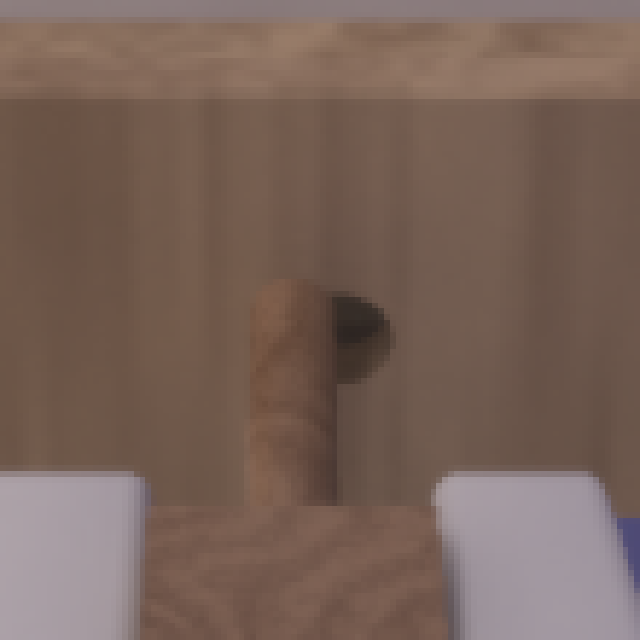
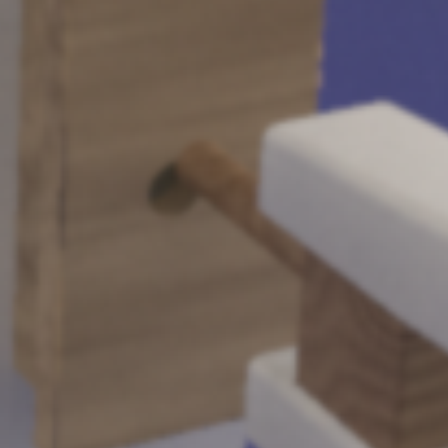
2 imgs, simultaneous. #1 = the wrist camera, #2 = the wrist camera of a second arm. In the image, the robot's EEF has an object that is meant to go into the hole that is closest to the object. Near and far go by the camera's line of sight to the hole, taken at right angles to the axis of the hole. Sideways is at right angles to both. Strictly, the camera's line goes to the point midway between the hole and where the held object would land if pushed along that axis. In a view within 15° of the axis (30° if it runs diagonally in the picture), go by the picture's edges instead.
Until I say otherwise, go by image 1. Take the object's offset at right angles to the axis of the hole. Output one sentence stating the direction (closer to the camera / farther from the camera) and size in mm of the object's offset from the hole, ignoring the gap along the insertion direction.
The object is 2 mm closer to the camera.
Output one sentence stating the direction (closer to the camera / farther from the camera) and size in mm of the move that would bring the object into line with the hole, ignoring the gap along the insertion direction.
Move it 2 mm farther from the camera.
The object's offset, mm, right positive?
-2 mm
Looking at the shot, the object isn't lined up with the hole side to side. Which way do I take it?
Right
